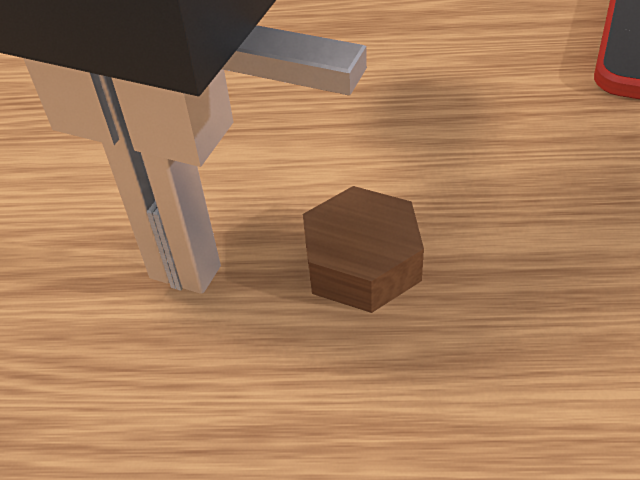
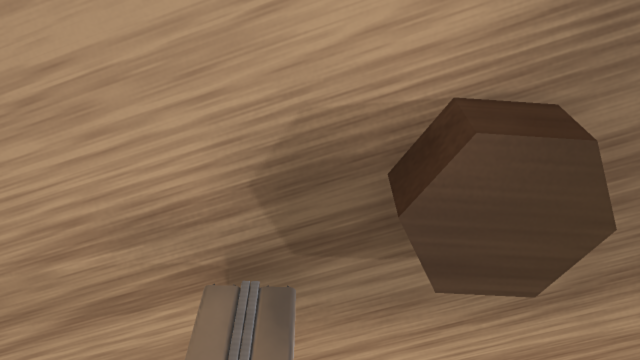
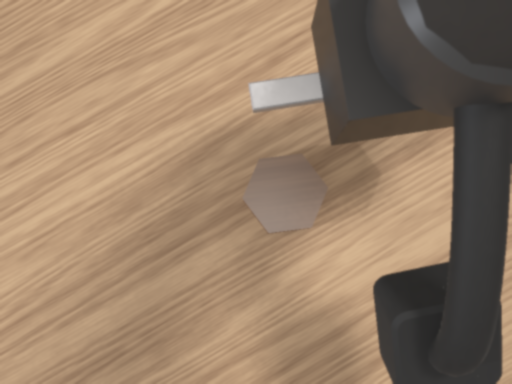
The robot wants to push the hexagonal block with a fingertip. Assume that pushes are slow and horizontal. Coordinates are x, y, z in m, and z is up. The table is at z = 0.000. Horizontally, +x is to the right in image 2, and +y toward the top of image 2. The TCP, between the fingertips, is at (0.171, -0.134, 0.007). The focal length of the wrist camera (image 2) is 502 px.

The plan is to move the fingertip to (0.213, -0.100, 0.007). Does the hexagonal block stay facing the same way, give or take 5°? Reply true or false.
false

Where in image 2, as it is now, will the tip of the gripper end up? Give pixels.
(482, 153)
